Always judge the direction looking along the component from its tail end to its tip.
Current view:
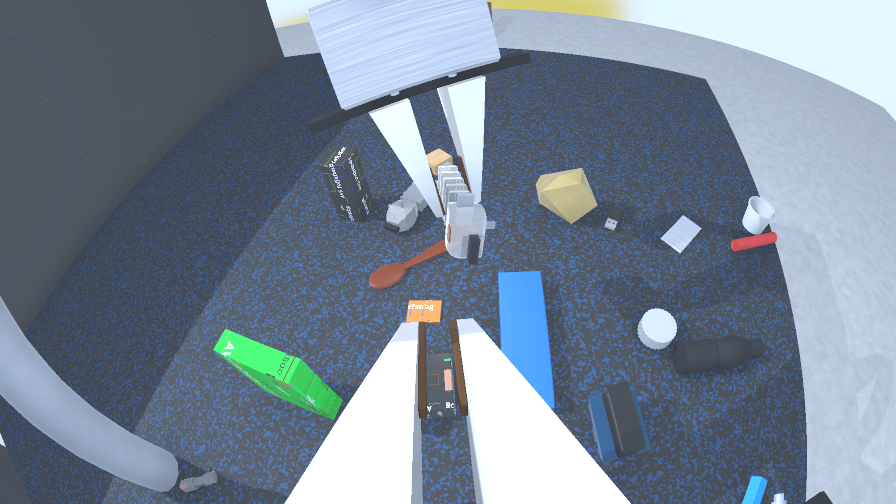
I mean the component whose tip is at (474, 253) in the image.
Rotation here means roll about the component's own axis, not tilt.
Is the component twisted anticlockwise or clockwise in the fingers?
anticlockwise
